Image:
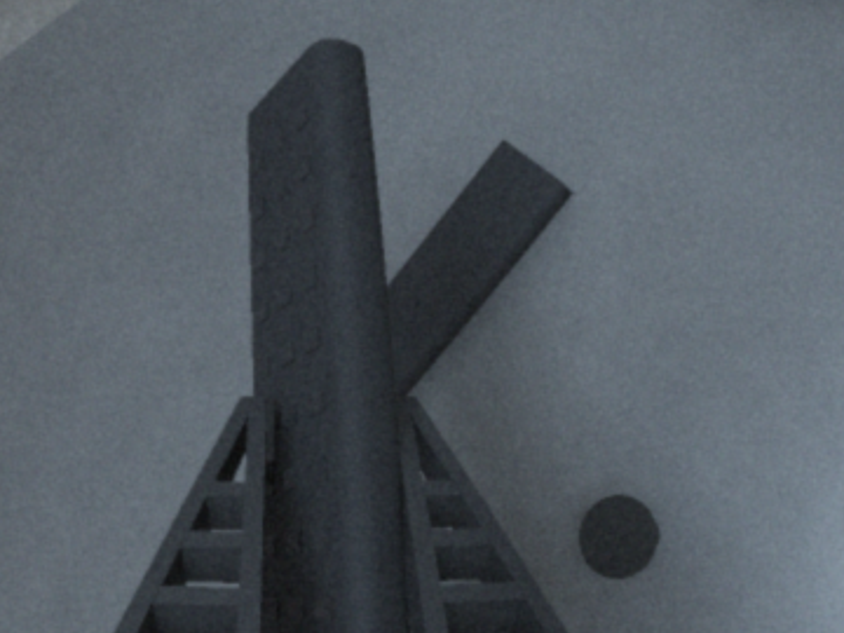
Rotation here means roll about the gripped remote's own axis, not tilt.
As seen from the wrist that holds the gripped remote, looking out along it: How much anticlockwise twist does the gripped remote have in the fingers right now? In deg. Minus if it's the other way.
-29
